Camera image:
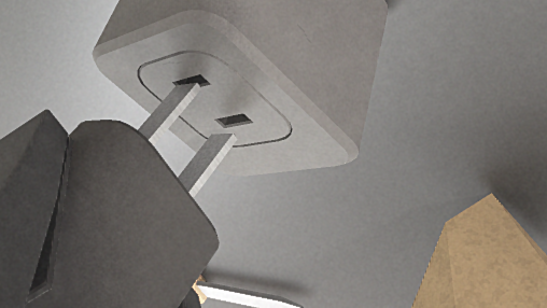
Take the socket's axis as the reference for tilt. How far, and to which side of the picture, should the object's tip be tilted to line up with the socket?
16° to the left

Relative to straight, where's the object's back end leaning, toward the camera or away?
It's leaning toward the camera.

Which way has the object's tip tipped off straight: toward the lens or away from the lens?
Away from the lens, by 2°.

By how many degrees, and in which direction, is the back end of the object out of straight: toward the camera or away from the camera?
2°, toward the camera
